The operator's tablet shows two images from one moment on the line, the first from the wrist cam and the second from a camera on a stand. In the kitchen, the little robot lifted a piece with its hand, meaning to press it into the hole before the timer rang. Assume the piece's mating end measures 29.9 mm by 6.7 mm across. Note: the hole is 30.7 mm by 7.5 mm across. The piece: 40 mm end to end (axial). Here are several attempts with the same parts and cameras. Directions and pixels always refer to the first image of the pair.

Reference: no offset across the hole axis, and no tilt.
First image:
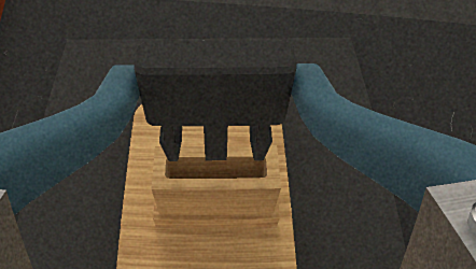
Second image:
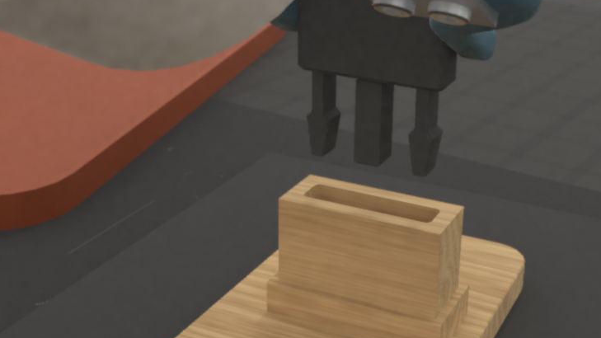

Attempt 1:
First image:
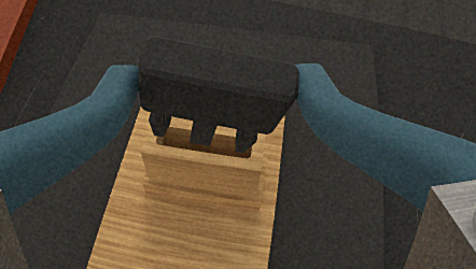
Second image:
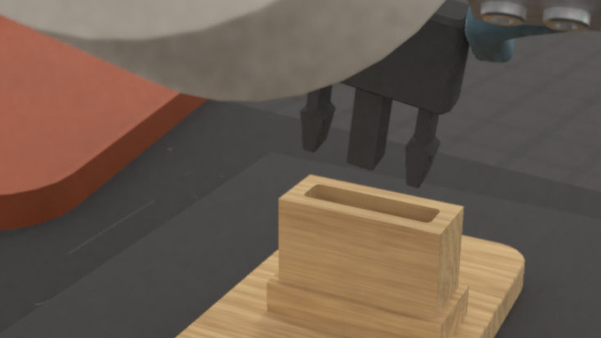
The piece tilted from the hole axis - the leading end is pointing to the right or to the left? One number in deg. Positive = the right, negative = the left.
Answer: -7

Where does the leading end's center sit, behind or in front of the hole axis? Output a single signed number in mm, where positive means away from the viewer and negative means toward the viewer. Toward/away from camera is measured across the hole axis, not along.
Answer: -4.4

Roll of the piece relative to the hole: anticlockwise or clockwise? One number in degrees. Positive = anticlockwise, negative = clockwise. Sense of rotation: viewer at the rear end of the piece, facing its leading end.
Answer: +2

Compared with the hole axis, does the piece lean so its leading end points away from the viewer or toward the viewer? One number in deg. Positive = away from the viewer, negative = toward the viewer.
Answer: +12

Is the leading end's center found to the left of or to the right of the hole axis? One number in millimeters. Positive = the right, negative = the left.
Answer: -0.8
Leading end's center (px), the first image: [201, 134]
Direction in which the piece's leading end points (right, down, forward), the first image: [-0.13, 0.54, 0.83]
